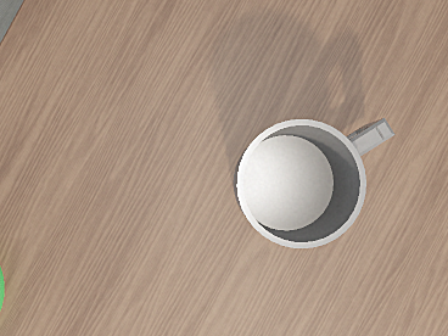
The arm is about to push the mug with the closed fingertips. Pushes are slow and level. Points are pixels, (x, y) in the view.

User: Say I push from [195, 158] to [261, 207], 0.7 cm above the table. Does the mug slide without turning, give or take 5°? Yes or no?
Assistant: No
